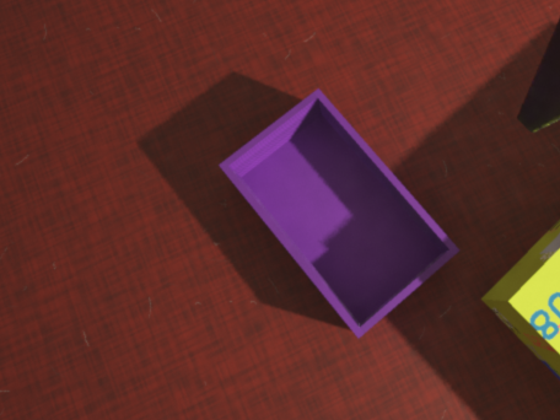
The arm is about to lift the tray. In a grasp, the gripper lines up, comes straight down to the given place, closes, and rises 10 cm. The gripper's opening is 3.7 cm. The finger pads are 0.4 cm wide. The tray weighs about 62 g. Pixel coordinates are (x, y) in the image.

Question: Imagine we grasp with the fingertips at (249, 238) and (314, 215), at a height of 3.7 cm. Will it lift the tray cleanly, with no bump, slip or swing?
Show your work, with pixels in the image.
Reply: Way in: clear.
Between the pads: nothing. They close 0.6 cm short of it.
Answer: No
